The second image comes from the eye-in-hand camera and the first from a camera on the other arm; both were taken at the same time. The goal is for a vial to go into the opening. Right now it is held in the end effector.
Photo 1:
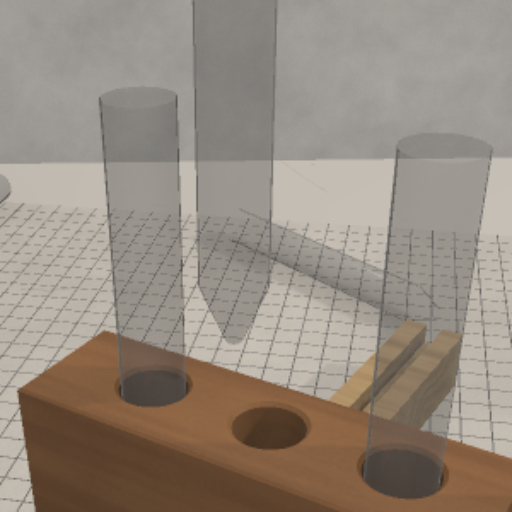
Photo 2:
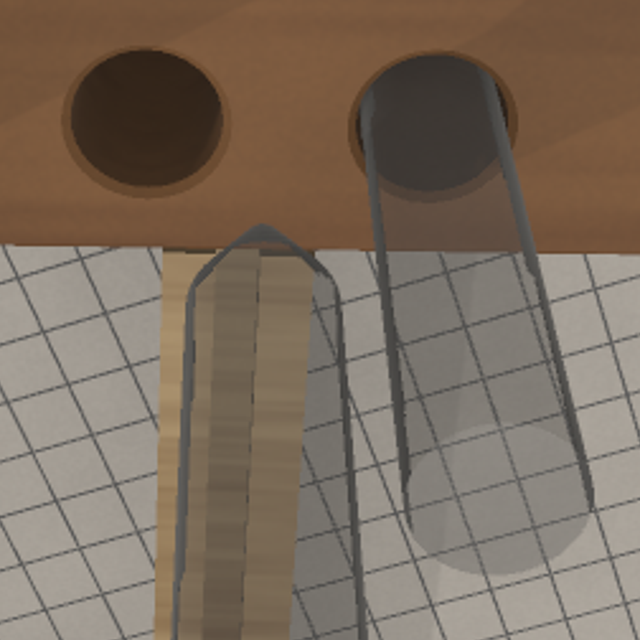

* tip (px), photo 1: [233, 340]
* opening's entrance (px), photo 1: [269, 424]
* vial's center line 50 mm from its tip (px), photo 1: [234, 48]
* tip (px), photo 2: [262, 240]
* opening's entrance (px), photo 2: [146, 123]
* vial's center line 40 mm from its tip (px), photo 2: [267, 536]
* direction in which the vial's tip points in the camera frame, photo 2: [0.00, -0.52, 0.85]
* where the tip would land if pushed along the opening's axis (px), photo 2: [261, 173]
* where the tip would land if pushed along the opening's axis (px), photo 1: [233, 395]
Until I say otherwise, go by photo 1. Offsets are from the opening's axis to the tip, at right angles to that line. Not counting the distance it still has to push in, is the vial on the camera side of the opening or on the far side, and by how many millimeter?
On the far side, 9.0 mm.
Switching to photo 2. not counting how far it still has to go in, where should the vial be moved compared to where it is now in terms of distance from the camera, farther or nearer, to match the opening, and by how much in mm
nearer, 4.5 mm
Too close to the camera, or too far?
Too far.
